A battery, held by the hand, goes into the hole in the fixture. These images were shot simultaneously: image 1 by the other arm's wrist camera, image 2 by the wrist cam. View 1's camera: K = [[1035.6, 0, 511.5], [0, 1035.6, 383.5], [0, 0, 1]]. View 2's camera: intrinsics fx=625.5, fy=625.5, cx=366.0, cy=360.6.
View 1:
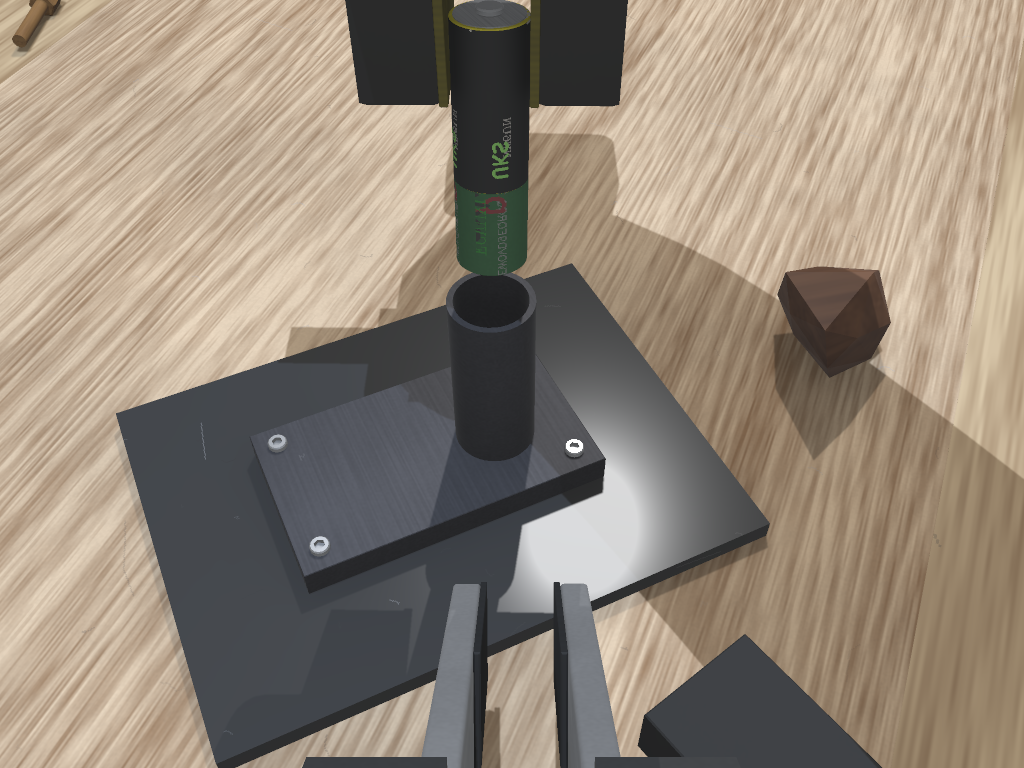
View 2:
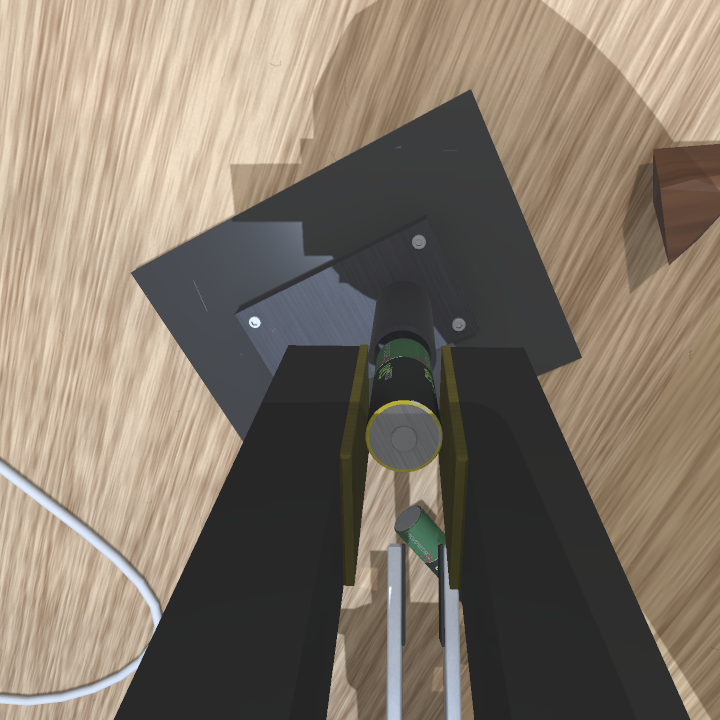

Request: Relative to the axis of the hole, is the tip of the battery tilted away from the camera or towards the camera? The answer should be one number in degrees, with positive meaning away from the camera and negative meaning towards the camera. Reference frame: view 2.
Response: 8.2
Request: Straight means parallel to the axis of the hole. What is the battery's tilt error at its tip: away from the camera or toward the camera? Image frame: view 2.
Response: The tip is off by 8.2° away from the camera.
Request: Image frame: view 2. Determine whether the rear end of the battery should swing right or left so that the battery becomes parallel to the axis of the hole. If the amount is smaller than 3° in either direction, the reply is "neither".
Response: neither
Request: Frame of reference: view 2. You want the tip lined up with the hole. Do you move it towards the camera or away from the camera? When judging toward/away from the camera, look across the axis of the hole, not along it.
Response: Away
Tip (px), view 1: [491, 257]
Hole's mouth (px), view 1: [491, 300]
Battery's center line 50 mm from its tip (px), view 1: [489, 12]
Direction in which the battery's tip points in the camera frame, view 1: [0.00, 0.76, 0.65]
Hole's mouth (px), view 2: [402, 357]
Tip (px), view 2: [403, 364]
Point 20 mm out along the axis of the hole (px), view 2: [401, 389]
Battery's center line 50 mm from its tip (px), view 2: [403, 437]
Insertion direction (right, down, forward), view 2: [0.06, -0.40, 0.92]
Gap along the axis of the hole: 9.9 mm
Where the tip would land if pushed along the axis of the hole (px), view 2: [403, 350]
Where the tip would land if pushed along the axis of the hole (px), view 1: [492, 292]
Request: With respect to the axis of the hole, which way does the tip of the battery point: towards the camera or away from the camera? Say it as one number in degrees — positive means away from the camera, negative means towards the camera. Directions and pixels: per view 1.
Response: -8.2
